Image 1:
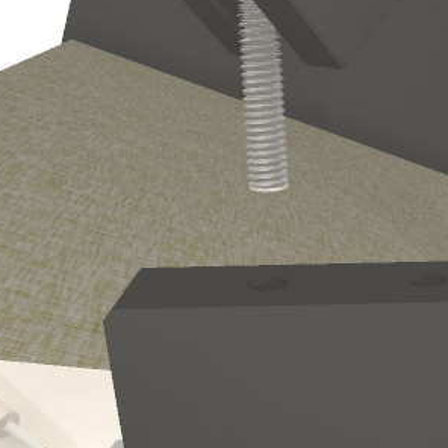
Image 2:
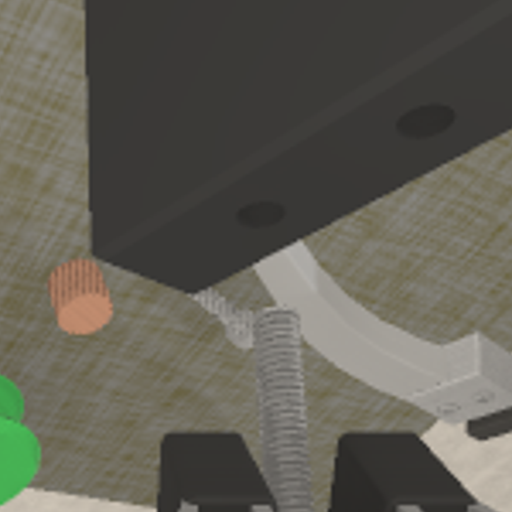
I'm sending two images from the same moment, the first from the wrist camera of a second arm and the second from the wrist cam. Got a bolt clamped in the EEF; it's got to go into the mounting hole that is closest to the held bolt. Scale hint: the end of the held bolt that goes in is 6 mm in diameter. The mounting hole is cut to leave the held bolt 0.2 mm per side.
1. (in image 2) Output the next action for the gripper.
Shift the bolt 0.8 mm left and 0.8 mm to the far side. Then slide it straight in.
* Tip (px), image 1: (268, 187)
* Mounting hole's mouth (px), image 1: (268, 283)
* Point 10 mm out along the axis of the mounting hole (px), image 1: (263, 220)
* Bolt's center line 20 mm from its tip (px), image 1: (260, 42)
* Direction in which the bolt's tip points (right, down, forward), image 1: [0.01, 0.92, 0.40]
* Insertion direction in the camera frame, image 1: [0.02, 0.91, 0.41]
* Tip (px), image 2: (274, 315)
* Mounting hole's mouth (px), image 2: (260, 215)
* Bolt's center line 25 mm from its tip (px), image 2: (288, 504)
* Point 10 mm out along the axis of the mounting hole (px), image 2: (265, 283)
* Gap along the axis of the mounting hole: 15.0 mm
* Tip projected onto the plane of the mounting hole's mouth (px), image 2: (267, 211)
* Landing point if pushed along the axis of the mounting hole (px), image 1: (275, 283)
